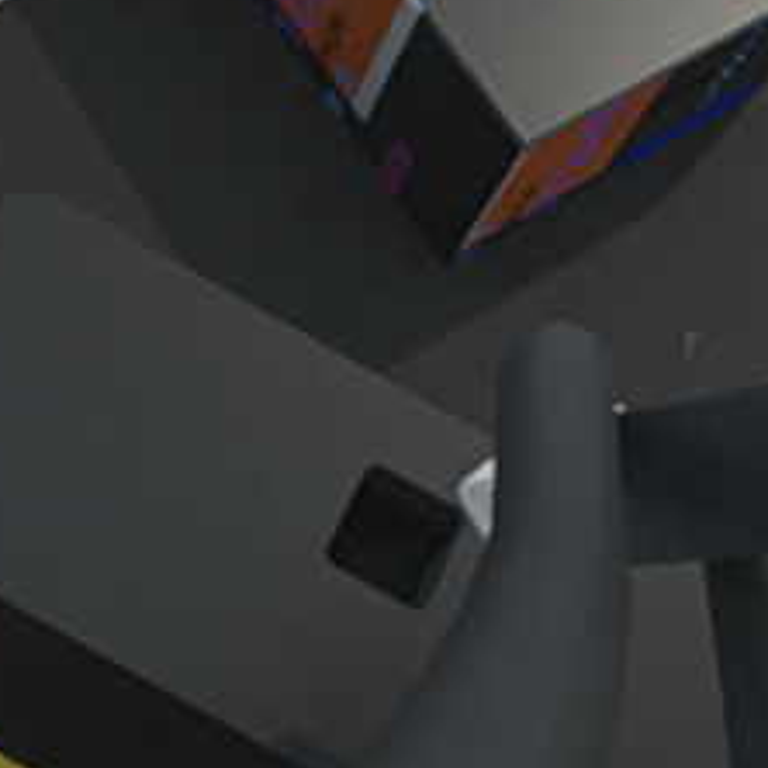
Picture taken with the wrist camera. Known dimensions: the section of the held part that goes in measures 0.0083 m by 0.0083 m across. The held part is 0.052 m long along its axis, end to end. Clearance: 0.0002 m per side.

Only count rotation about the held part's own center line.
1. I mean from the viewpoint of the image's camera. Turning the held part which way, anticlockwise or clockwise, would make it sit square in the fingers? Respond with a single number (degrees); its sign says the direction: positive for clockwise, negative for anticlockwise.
-25
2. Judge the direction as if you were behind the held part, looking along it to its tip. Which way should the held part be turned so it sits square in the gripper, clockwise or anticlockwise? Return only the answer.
anticlockwise
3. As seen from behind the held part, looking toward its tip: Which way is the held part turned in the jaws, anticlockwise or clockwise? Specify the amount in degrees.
clockwise, 25°
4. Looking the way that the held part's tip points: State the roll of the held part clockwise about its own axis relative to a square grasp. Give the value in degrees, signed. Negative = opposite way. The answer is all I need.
25
